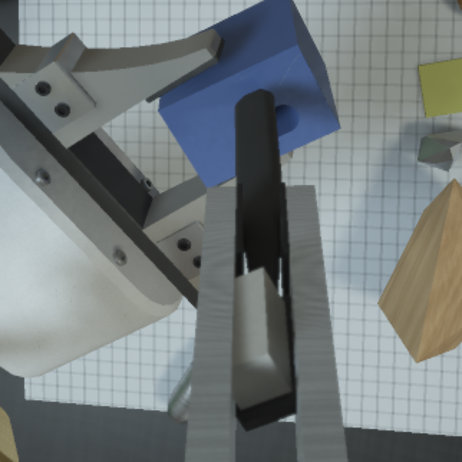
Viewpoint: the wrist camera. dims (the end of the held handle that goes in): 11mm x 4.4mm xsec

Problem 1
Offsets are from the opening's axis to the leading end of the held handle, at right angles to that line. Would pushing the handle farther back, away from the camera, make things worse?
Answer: No

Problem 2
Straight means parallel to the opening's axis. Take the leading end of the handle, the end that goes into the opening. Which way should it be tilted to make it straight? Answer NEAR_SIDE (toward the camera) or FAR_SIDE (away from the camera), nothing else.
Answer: FAR_SIDE

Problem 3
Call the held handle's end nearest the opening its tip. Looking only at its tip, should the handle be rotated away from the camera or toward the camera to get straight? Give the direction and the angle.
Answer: Away from the camera, 2°

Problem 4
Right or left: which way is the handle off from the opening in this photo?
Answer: It's off to the left.

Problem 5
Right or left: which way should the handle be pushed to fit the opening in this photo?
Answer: It should be pushed to the right.

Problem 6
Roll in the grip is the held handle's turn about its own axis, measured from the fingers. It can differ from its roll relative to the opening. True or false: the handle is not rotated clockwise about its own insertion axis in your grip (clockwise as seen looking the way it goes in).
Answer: True

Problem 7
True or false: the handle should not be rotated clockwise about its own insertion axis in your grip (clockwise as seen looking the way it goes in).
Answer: False

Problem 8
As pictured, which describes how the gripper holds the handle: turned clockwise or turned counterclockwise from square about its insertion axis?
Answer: It's held turned counterclockwise from square.
